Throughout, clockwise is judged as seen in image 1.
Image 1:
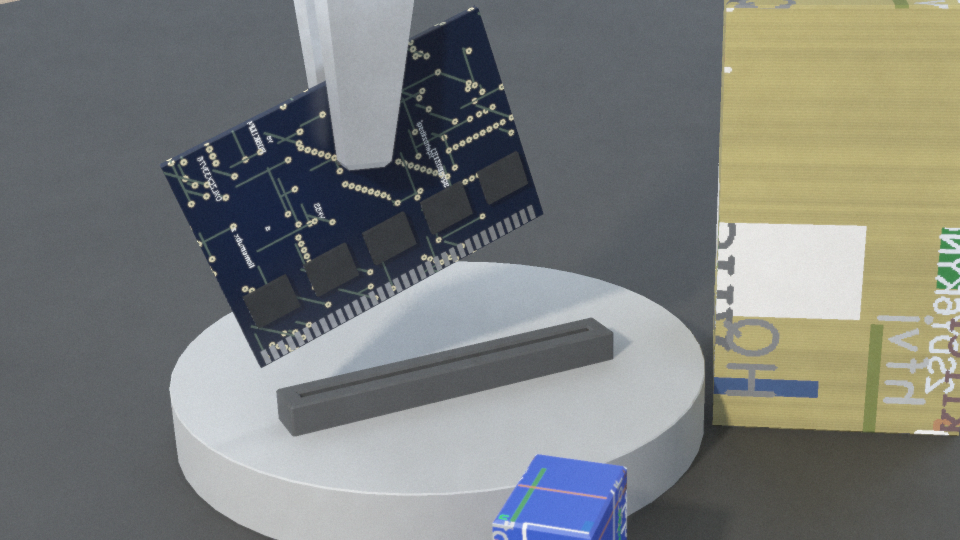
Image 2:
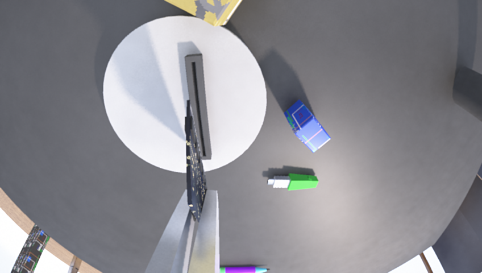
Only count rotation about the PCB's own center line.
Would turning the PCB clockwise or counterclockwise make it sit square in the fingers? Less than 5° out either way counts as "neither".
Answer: neither

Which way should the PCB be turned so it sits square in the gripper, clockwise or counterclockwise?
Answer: counterclockwise
